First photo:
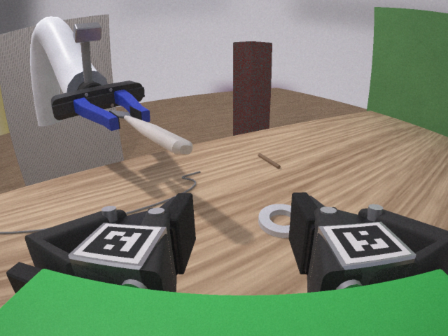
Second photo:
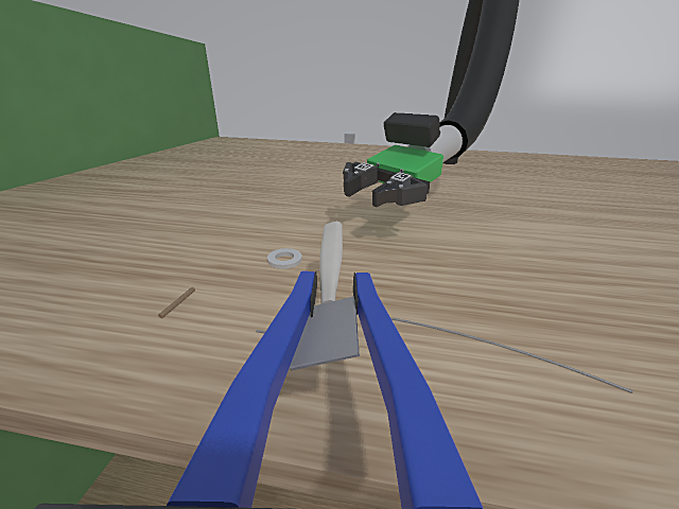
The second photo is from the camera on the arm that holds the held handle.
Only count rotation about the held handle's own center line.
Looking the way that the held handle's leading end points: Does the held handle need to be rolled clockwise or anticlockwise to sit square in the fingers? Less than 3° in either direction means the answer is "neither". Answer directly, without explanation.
clockwise
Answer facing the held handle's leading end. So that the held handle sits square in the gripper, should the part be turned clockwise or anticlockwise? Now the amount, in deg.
anticlockwise, 18°
